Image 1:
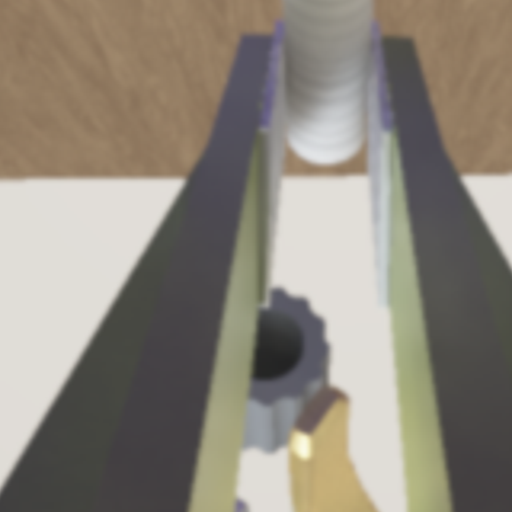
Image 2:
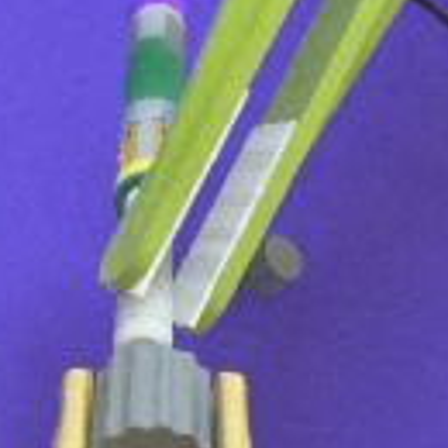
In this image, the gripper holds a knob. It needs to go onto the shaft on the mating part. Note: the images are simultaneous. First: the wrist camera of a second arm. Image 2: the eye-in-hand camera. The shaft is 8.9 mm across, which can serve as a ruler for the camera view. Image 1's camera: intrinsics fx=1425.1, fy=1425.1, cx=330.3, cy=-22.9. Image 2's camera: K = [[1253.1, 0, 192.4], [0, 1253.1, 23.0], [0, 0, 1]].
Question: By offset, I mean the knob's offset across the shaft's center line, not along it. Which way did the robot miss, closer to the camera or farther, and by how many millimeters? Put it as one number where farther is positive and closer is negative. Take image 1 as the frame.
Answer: -13.0 mm
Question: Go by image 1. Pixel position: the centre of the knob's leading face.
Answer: (266, 344)
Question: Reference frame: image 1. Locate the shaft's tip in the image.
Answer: (325, 134)
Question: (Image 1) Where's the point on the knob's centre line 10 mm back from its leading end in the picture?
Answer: (268, 379)
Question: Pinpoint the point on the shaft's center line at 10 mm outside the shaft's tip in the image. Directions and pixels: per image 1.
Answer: (325, 181)
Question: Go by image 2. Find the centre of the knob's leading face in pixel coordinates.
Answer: (153, 390)
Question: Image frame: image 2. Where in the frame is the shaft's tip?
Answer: (142, 354)
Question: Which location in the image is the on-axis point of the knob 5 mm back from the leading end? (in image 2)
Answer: (152, 417)
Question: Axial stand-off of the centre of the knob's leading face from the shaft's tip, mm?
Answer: 25.2 mm
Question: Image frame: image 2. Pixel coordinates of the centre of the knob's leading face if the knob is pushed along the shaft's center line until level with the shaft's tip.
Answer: (157, 274)
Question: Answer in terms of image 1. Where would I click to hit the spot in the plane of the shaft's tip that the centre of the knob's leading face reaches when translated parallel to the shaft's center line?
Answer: (260, 238)
